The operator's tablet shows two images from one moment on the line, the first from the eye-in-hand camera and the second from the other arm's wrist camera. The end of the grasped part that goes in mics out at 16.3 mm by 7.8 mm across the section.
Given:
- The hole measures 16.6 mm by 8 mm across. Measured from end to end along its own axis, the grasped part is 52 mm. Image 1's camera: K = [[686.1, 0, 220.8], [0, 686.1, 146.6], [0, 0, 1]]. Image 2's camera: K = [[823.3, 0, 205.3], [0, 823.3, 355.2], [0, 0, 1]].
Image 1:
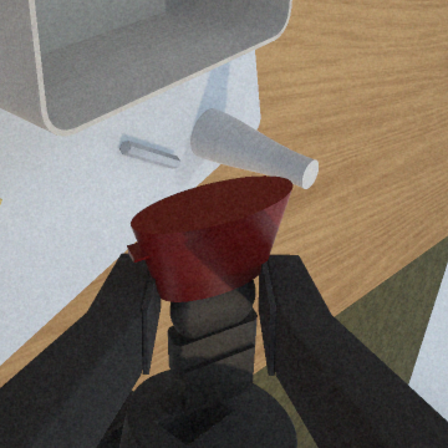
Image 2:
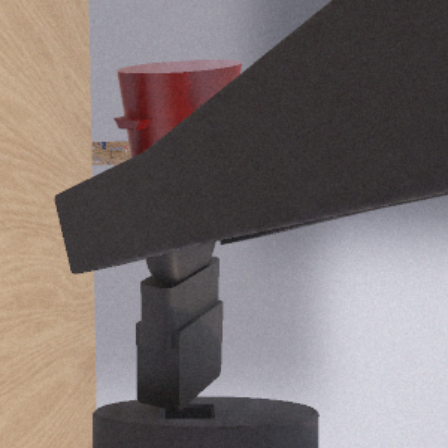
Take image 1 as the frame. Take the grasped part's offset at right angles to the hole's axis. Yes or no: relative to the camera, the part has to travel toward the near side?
Yes
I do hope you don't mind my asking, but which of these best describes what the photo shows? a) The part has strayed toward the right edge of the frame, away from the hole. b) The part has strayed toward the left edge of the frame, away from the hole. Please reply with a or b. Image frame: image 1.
a
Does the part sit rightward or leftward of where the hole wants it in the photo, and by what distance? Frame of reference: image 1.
Rightward, 2.0 mm
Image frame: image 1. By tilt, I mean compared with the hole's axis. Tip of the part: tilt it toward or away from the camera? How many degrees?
Toward, 18°
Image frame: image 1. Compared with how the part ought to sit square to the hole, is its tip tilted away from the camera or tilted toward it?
Away from the camera
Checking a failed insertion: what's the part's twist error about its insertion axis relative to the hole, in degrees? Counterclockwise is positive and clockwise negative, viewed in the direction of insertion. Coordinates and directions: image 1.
-25°
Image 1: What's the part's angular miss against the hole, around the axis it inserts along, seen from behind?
25 degrees clockwise
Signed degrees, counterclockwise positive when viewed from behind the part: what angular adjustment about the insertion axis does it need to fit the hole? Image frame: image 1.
+25
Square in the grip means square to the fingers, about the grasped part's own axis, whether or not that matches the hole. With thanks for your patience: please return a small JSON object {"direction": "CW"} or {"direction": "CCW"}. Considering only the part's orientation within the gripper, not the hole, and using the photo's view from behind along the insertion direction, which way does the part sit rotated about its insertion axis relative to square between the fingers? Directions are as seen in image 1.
{"direction": "CCW"}
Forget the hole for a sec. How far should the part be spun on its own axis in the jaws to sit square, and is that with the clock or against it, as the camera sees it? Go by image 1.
26 degrees with the clock
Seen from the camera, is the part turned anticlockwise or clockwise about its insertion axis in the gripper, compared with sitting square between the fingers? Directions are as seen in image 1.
Anticlockwise
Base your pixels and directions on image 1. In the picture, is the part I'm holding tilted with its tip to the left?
No
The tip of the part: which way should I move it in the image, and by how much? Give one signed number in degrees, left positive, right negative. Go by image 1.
8°
